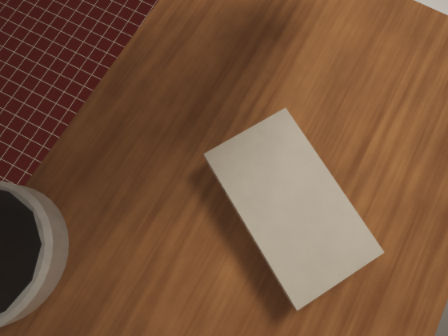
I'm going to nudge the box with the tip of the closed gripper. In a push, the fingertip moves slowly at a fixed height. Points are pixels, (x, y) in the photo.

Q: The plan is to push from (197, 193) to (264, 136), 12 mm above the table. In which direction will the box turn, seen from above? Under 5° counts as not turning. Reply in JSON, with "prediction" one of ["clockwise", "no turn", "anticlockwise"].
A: {"prediction": "clockwise"}
